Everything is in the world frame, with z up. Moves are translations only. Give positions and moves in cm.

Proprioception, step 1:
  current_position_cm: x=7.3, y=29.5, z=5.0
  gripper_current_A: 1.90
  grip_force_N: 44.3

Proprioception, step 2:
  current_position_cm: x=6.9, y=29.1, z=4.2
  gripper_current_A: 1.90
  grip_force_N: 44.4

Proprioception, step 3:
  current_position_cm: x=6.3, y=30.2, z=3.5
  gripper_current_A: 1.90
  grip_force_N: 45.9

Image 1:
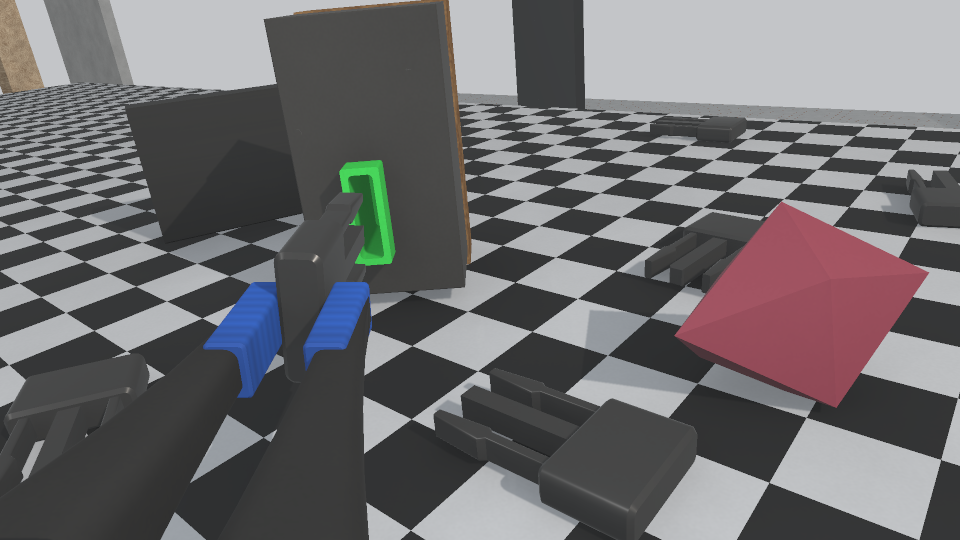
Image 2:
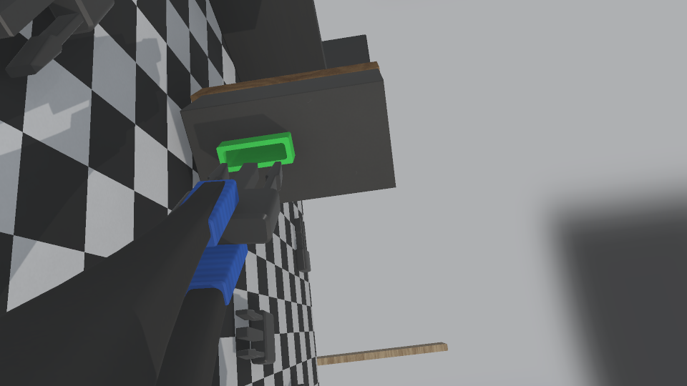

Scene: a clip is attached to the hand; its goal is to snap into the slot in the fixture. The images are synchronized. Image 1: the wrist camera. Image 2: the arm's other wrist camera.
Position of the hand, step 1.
x=7.3, y=29.5, z=5.0
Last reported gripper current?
1.90 A
